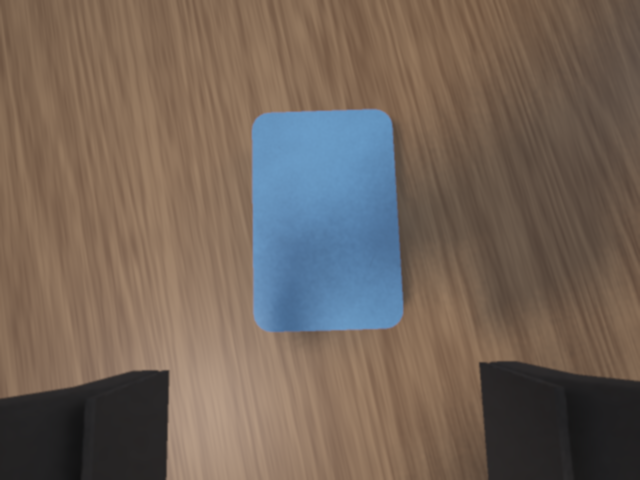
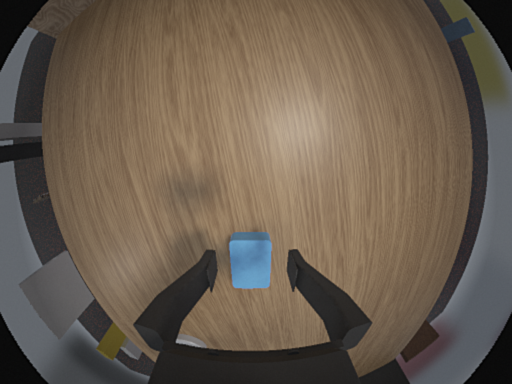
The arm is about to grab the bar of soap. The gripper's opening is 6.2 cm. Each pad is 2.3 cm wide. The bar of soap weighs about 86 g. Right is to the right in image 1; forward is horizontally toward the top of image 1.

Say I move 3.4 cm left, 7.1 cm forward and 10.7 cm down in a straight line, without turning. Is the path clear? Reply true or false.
false
